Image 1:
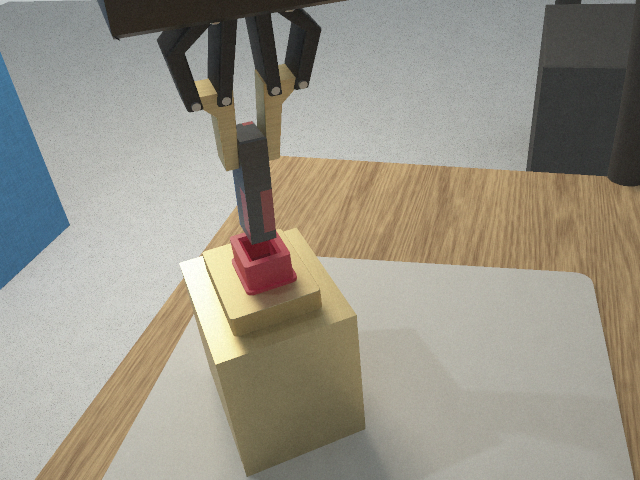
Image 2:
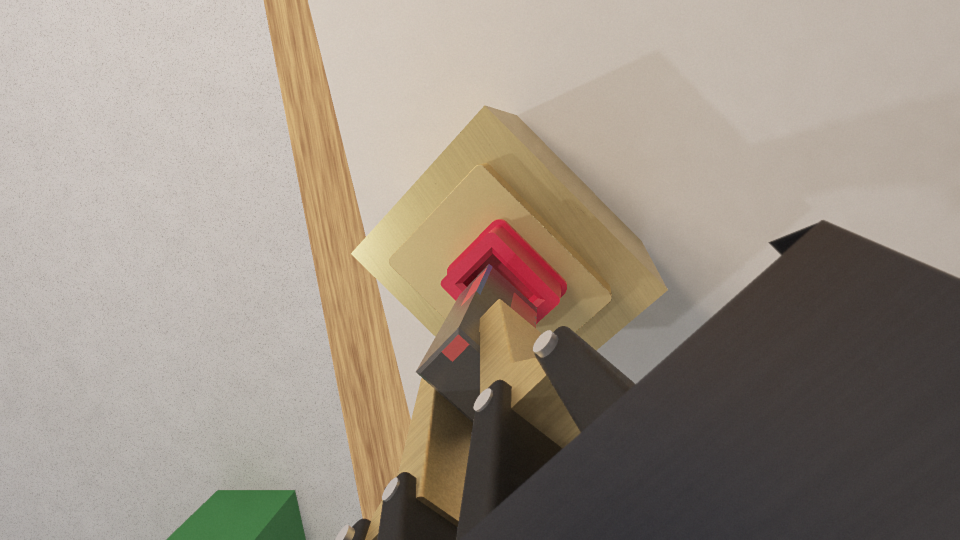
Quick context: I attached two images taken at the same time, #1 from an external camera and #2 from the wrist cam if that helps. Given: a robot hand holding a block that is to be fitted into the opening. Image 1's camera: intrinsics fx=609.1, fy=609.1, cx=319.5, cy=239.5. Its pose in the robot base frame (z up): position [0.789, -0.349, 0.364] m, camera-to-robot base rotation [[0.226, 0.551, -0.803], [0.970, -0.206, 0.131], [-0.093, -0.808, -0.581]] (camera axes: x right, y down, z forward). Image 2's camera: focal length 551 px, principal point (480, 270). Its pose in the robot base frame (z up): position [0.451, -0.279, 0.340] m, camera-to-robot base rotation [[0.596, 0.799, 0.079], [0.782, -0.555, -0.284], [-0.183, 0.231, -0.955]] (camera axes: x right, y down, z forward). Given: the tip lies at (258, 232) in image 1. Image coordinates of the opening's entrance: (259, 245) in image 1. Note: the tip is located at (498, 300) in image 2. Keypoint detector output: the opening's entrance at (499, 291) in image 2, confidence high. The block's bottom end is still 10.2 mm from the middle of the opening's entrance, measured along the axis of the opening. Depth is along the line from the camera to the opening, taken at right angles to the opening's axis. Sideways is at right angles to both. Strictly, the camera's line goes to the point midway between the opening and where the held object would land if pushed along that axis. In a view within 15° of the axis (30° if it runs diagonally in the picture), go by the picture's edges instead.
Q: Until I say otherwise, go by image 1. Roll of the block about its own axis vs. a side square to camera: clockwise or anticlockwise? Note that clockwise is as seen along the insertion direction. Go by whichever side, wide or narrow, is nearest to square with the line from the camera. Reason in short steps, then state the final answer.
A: Across its tip, its midline runs from (247, 235) to (268, 229)
Square to the camera, that would run from (246, 233) to (269, 231)
So it's rolled about 15° anticlockwise
Answer: Anticlockwise

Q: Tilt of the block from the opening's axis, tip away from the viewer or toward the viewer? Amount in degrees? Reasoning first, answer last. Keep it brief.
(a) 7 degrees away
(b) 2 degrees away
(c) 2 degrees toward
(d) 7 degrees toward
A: Tip at (258, 232)
50 mm back along its center line: (249, 160)
If it were straight, that would be at (244, 159)
The difference has a component of 1.4 px toward the viewer
At about 0.82 px/mm, that's 1.4 / 0.82 = 1.7 mm
Its back end leans asin(1.7 / 50) = 2° that way, so its tip points away from the viewer
Answer: b

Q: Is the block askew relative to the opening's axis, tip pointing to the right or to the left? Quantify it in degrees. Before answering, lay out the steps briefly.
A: Tip at (258, 232)
50 mm back along its center line: (249, 160)
If it were straight, that would be at (244, 159)
The difference has a component of 4.7 px to the right
At about 1.79 px/mm, that's 4.7 / 1.79 = 2.6 mm
Its back end leans asin(2.6 / 50) = 3° that way, so its tip points to the left
Answer: Left, 3 degrees
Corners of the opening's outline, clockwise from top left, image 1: (241, 239), (265, 231), (277, 251), (251, 259)
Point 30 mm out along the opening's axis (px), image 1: (251, 204)
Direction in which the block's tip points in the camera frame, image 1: [0.04, 0.80, 0.60]
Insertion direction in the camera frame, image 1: [0.09, 0.81, 0.58]
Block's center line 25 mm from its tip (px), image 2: (491, 323)
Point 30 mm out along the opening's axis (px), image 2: (485, 317)
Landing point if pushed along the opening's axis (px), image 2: (502, 292)
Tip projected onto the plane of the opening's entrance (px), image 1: (260, 245)

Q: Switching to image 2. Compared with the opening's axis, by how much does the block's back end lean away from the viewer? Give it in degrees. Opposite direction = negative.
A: -2

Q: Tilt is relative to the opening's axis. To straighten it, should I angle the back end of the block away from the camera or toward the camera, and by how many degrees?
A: Away from the camera, 2 degrees
